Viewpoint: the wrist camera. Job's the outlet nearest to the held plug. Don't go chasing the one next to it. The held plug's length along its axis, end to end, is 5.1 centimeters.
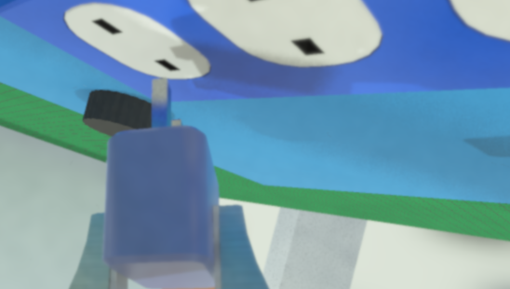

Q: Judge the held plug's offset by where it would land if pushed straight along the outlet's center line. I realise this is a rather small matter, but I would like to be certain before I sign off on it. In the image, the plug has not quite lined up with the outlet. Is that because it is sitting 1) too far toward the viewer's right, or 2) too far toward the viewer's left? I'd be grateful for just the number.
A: 1
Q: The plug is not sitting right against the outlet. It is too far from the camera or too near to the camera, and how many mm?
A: Too far from the camera, by 9.2 mm.
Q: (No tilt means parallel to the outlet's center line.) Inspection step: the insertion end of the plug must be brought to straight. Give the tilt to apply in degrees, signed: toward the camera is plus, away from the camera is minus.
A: 17°
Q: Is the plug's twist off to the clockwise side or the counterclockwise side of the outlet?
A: clockwise
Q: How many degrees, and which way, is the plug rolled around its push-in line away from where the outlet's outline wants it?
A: 33° clockwise.
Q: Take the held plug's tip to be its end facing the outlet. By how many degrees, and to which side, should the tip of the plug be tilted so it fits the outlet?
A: 13° to the right
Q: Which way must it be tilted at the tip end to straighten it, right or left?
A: right
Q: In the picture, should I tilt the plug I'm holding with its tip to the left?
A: No
